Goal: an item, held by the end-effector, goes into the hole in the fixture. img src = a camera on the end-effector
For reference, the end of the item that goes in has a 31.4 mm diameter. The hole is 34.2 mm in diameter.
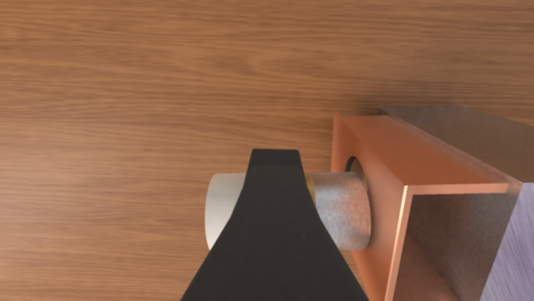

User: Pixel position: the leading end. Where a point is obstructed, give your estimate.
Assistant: (358, 209)

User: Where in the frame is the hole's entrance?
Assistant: (354, 196)

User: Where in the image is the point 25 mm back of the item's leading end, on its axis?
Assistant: (298, 210)

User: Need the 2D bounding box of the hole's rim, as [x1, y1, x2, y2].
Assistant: [344, 158, 367, 236]

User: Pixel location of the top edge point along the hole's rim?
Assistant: (350, 158)

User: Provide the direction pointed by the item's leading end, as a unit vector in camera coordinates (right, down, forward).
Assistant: [1.00, -0.04, -0.07]

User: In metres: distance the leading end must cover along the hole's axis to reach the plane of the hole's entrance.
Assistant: 0.0009 m

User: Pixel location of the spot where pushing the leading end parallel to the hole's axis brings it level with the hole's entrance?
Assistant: (360, 209)

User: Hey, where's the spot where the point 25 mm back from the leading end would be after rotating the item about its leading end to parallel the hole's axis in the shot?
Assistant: (298, 210)

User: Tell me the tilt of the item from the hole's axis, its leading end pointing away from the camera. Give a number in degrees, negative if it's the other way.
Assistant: -1.2

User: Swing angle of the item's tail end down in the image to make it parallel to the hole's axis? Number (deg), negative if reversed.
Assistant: -0.2

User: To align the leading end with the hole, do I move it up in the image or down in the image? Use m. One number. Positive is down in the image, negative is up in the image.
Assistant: -0.0056

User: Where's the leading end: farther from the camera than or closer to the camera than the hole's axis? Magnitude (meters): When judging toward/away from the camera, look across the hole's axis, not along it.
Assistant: 0.0071 m closer

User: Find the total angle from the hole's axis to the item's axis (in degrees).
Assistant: 1.2
